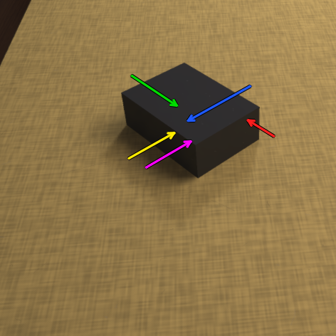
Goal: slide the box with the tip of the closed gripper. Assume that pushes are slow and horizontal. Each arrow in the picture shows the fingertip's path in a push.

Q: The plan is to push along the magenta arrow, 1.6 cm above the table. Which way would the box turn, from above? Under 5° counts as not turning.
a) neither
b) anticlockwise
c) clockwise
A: b
